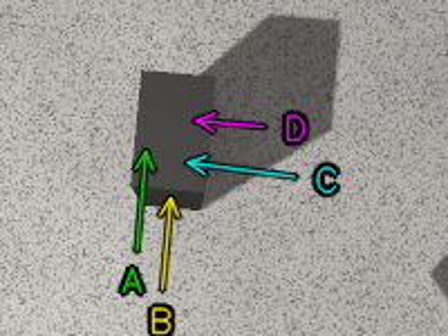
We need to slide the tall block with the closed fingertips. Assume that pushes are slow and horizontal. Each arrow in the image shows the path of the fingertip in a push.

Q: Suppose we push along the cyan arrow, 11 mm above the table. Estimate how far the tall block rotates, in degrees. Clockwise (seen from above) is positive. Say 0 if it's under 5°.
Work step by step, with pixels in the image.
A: The push goes from (295, 176) to (188, 162).
In the image, it goes mostly left.
The center of mass is at (174, 149). Projected to the push's height, it's at (175, 161).
The push's line passes through the center of mass.
Pushing left, through the center of mass, slides it with almost no turn.
Answer: 0
